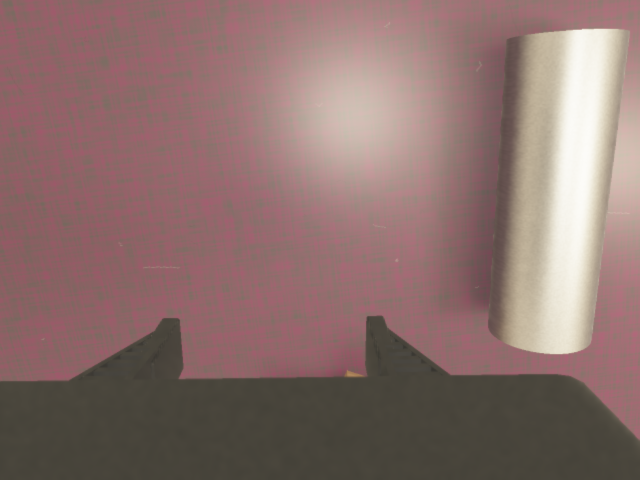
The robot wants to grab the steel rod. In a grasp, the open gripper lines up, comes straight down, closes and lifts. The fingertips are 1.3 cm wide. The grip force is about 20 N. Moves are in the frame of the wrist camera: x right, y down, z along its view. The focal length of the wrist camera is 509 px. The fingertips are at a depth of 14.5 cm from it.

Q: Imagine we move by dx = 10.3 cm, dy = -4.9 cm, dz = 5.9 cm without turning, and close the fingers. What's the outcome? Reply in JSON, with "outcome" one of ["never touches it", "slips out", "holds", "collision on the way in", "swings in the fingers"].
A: {"outcome": "holds"}

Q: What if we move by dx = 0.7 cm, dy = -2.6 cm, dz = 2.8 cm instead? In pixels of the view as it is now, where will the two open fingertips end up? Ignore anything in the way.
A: (224, 249) and (378, 248)

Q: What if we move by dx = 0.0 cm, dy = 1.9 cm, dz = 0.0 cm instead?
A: (182, 409) and (365, 406)

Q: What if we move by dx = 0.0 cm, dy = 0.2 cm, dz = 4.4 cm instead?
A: (214, 323) and (355, 321)
